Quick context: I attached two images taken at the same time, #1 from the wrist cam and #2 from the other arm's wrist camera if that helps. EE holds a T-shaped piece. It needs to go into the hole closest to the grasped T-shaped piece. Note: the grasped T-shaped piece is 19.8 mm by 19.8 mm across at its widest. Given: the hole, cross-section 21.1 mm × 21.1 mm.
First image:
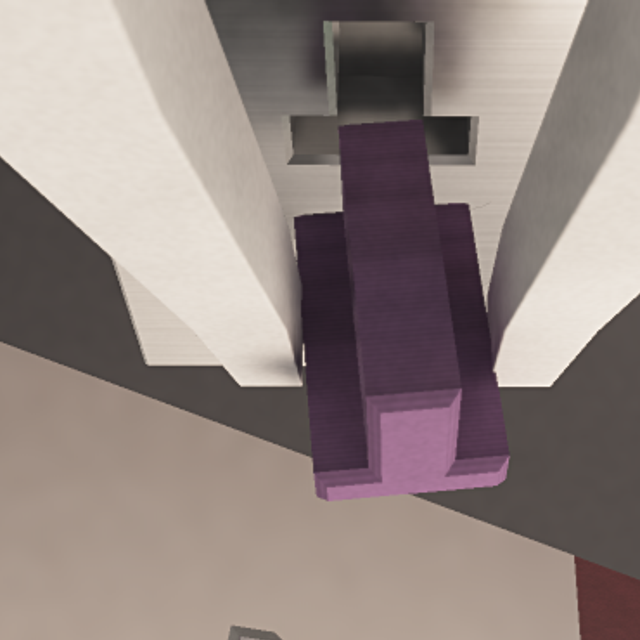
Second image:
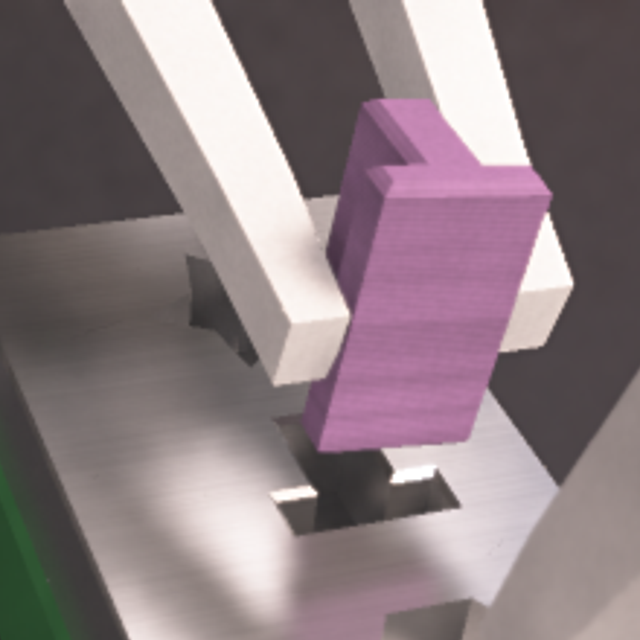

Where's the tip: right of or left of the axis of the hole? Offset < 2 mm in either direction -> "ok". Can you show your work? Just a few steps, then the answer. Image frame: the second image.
Tip at x=360, y=404, hole at x=344, y=465
Gap along the axis ≈ 10.2 mm
Pushed straight in, it lands at x=349, y=471
Its miss has a component of 5.5 px right
Scale that way ≈ 7.91 px/mm
Offset = 5.5 / 7.91 = 0.7 mm
Answer: ok
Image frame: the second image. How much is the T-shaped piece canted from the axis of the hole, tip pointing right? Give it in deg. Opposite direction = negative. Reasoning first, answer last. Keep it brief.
Tip at x=360, y=404
30 mm back along its center line: x=424, y=176
If it were straight, that would be at x=398, y=177
The difference has a component of 25.5 px right
At about 9.19 px/mm, that's 25.5 / 9.19 = 2.8 mm
Its back end leans asin(2.8 / 30) = 5° that way, so its tip points left
Answer: -5
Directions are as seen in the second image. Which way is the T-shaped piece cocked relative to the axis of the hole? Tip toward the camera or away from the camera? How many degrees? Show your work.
If it were straight, the T-shaped piece would be seen about 54° from end-on
It's seen about 57° from end-on
Its back end leans 57 - 54 = 3° away from the camera, so its tip points toward the camera
Answer: Toward, 3°
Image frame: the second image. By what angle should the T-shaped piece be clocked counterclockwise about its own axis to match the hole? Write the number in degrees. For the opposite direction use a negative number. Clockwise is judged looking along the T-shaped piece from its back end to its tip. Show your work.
Across its tip, its midline runs from x=295, y=408 to x=424, y=400
Matched to the hole, that would run from x=295, y=408 to x=424, y=400
So it's rolled about 0°
Answer: 0
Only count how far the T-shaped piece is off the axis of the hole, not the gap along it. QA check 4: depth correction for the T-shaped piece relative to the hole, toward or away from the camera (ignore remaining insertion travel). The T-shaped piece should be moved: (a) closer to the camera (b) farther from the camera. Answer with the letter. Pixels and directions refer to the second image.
b
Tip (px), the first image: x=380, y=176
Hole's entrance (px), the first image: x=379, y=98
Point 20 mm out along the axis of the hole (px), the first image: x=378, y=241
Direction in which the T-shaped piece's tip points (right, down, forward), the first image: [-0.11, -0.87, 0.48]
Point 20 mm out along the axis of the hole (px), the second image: x=367, y=330
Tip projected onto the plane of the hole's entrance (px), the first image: x=380, y=106
